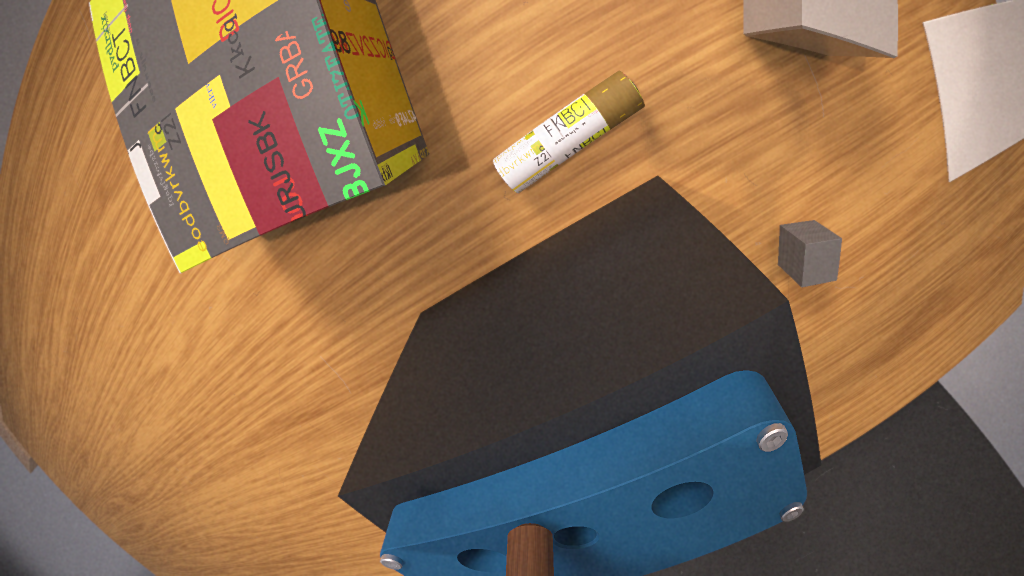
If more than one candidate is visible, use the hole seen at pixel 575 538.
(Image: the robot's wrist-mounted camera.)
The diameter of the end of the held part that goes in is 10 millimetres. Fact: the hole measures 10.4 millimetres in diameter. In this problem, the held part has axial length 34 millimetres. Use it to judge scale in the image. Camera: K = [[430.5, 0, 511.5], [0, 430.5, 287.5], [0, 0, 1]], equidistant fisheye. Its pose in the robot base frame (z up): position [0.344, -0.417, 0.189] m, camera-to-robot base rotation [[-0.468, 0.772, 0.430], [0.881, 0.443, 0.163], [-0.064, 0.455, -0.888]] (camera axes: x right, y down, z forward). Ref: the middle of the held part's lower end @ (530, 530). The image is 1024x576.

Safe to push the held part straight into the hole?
Not yet. Move the held part 10.6 mm right and 8.6 mm away from the camera. Then guide it straight in.
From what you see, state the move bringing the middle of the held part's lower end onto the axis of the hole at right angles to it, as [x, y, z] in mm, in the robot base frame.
[1.7, 13.5, 0.0]
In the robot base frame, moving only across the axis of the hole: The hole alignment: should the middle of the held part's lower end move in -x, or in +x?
+x
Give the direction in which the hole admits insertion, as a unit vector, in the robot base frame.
[0.00, 0.00, -1.00]
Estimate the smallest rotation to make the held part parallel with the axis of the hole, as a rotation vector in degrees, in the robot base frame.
[1, 2, 0]
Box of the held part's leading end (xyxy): [515, 523, 545, 538]
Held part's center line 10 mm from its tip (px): (529, 568)
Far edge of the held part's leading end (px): (530, 538)
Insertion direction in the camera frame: [0.06, -0.45, 0.89]
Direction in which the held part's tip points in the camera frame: [0.03, -0.44, 0.90]
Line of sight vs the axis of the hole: 60.5 degrees
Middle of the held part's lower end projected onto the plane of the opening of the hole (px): (530, 521)
